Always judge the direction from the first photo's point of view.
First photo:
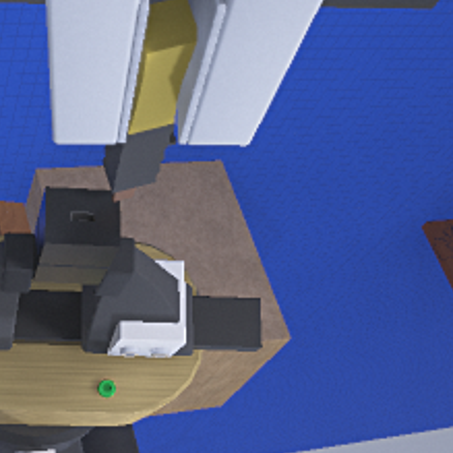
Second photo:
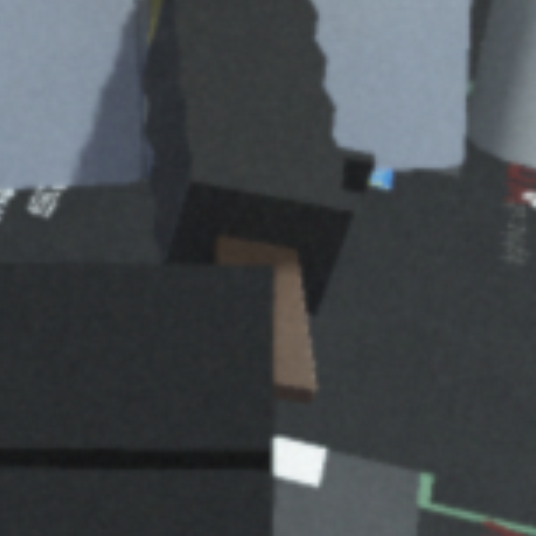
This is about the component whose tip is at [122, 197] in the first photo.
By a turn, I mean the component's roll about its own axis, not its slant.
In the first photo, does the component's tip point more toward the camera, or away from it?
Away
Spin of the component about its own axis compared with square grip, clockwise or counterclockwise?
Counterclockwise
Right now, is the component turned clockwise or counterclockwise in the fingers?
Counterclockwise
